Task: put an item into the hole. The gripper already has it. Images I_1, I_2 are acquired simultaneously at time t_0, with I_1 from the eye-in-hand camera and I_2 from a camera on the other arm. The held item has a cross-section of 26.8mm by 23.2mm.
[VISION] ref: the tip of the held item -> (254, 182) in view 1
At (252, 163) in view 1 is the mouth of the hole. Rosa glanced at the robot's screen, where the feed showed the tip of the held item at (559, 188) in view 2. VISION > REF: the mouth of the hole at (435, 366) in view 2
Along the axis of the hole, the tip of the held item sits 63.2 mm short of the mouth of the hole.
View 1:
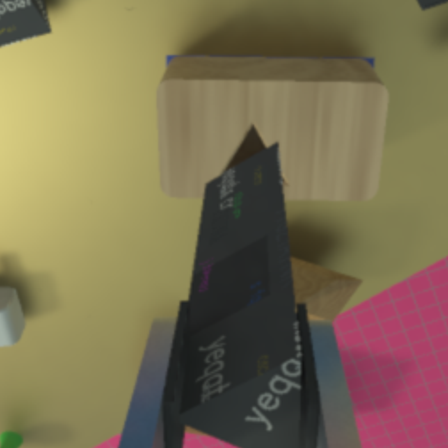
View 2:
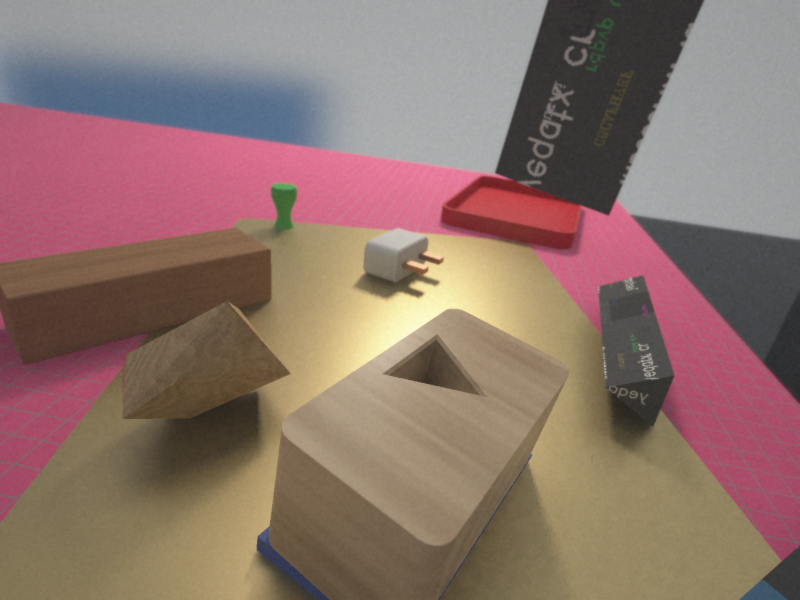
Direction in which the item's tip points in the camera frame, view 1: [0.02, -0.49, 0.87]
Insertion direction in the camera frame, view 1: [0.02, -0.49, 0.87]
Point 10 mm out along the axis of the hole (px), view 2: (444, 340)
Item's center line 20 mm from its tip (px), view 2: (593, 98)
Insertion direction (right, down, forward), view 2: [-0.22, 0.84, 0.49]
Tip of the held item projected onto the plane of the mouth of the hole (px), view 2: (481, 393)
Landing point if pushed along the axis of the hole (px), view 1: (253, 124)
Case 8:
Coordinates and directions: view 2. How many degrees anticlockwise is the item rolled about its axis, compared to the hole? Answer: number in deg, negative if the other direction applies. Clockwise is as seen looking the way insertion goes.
-28
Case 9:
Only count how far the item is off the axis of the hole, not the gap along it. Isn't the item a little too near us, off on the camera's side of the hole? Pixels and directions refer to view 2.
Yes
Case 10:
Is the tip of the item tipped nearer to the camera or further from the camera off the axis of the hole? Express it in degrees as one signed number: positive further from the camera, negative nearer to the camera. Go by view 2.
0
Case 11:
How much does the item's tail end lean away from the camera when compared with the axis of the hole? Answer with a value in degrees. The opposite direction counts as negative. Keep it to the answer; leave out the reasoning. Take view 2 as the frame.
0
